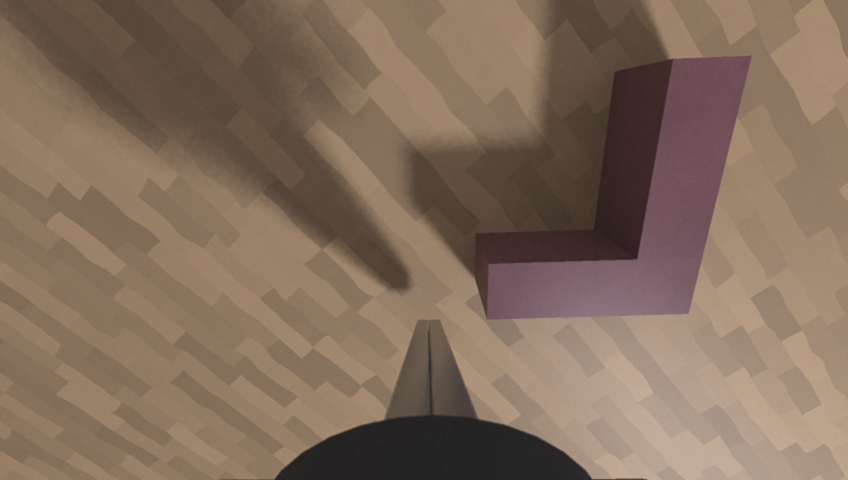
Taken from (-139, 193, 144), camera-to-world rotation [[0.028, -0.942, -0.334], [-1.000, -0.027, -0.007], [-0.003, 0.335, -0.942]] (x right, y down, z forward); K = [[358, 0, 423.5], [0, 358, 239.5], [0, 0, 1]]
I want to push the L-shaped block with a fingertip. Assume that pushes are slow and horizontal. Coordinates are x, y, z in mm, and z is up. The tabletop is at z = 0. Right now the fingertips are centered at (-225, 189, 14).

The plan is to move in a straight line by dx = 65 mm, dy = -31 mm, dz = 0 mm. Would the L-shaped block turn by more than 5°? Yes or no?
Yes

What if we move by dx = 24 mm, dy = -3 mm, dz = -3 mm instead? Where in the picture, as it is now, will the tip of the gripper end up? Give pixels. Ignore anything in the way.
(438, 273)

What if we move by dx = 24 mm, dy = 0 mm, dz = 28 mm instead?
(431, 313)

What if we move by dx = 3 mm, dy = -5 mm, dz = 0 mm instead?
(441, 321)

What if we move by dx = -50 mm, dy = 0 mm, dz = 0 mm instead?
(425, 419)
